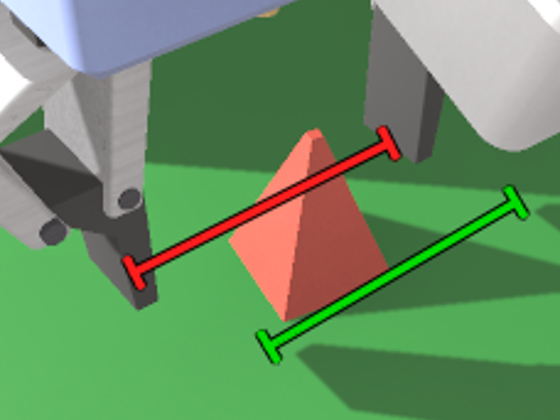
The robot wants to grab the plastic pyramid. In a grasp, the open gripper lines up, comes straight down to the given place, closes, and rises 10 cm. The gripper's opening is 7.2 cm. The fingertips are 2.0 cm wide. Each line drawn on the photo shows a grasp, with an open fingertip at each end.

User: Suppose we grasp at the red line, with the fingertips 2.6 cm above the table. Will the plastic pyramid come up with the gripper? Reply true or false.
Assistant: true
